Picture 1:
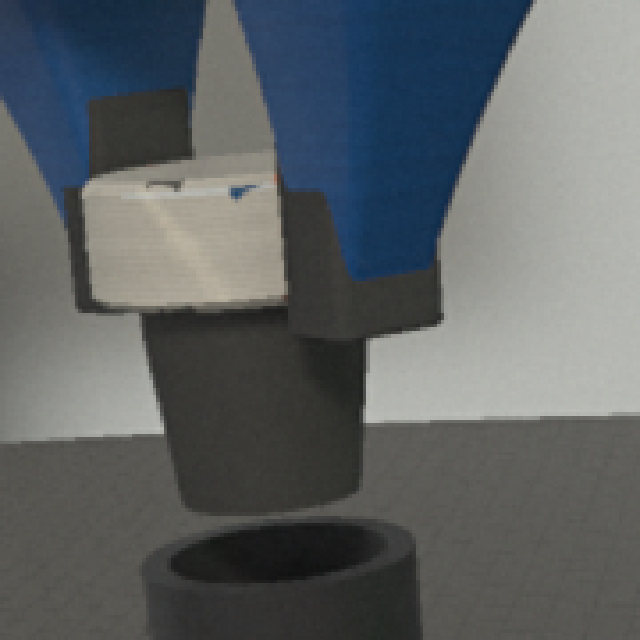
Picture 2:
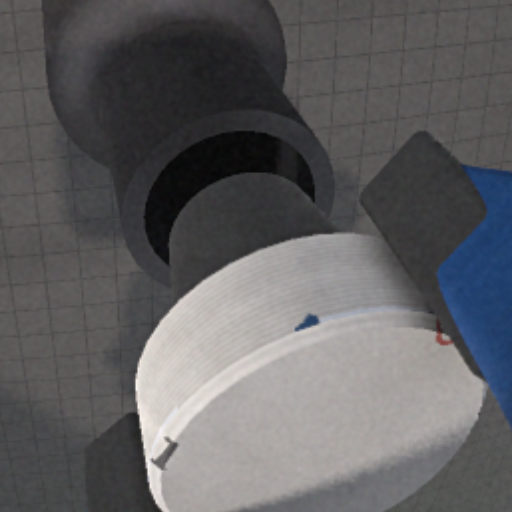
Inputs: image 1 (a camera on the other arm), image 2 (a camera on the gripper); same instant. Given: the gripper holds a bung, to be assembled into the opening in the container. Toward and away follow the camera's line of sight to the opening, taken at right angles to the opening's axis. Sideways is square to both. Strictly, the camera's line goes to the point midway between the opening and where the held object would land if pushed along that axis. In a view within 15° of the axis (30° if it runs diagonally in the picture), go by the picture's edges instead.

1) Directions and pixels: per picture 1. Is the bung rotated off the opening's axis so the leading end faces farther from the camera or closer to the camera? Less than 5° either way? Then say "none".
none
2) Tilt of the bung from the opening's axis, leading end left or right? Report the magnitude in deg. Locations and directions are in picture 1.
0°
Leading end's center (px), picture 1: (271, 492)
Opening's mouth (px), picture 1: (277, 551)
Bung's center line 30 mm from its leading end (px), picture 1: (247, 226)
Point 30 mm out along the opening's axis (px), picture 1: (253, 288)
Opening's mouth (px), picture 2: (231, 210)
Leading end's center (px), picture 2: (243, 237)
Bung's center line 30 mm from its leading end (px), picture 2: (310, 403)
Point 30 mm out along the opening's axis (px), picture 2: (293, 358)
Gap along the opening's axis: 0.0069 m
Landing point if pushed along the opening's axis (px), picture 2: (231, 209)
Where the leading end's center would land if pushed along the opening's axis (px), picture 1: (277, 552)
